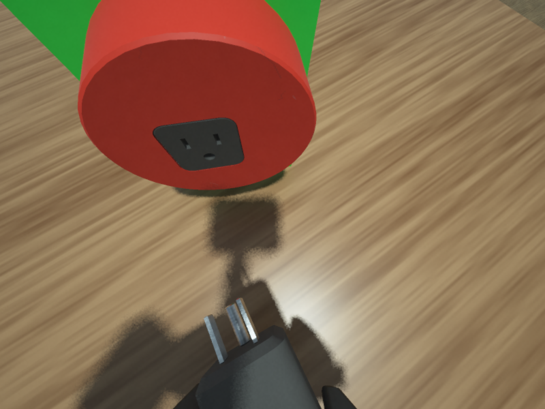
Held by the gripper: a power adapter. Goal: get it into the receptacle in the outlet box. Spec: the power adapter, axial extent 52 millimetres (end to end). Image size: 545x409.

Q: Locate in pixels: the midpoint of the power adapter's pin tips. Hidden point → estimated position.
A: (226, 305)

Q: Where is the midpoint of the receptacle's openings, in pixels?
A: (205, 149)

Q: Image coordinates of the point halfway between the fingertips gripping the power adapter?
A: (268, 387)

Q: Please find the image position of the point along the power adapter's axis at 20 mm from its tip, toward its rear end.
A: (247, 358)

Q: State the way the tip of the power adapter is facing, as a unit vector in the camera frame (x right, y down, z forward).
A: [-0.47, -0.82, 0.34]

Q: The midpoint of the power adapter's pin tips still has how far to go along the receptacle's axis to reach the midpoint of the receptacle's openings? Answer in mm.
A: 64 mm

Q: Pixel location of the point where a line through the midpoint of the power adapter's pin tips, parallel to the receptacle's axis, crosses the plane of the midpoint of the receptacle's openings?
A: (212, 166)

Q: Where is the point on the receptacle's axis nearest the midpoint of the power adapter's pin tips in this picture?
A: (220, 311)

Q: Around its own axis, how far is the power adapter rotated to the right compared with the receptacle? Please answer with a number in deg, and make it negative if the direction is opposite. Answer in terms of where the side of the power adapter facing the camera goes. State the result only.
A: 0

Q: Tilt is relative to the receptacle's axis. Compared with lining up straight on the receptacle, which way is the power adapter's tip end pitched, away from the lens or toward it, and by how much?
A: Away from the lens, 9°

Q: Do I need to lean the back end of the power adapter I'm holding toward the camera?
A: No.

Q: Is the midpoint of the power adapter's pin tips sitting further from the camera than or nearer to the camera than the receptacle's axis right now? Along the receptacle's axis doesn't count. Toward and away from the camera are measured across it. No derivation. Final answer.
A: Further

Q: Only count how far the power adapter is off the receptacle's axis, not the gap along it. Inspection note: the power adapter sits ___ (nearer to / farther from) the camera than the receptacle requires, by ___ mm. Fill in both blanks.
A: Farther from, 14 mm

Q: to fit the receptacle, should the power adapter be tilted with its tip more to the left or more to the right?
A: right

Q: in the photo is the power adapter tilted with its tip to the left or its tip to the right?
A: left
